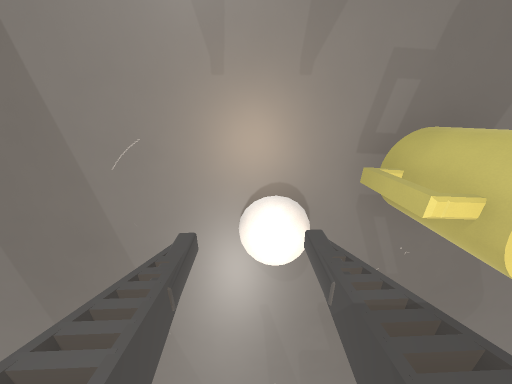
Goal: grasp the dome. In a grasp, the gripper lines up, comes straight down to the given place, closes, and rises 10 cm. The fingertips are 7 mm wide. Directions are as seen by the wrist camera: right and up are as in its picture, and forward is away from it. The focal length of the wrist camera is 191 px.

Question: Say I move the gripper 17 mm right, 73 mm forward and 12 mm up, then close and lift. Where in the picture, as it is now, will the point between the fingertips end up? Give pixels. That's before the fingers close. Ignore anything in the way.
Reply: (273, 204)

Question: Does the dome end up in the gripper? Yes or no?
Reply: No
